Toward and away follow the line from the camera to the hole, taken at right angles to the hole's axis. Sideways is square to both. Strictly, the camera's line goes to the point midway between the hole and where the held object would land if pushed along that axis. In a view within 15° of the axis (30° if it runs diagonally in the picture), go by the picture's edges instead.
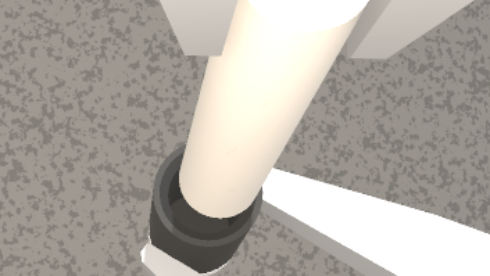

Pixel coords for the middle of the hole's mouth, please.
(207, 192)
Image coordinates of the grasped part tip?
(218, 182)
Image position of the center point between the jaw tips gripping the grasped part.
(283, 38)
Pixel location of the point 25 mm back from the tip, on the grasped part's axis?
(235, 139)
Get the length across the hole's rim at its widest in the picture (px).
79 px
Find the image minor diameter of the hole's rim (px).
76 px
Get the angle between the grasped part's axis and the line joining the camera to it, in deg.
20°
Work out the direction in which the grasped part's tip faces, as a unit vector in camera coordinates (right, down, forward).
[-0.02, 0.17, 0.99]
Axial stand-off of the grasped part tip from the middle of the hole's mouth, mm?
6 mm
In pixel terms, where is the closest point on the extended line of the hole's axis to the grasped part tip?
(210, 185)
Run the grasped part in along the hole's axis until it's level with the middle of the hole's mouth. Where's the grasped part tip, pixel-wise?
(215, 189)
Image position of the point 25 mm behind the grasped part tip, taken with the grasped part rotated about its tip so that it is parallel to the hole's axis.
(232, 144)
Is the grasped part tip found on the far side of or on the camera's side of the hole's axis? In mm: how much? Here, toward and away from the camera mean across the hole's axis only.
Far side, 1 mm
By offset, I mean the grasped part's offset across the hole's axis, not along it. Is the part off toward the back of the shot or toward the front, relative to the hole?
Toward the back
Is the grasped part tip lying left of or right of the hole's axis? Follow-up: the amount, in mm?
Right, 1 mm
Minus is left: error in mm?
1 mm
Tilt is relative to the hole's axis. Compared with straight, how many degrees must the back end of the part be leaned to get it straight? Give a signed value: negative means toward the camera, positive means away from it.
-2°
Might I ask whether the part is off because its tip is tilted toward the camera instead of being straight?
Yes
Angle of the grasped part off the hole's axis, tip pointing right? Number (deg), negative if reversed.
0
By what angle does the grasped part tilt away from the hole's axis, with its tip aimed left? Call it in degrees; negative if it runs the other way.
0
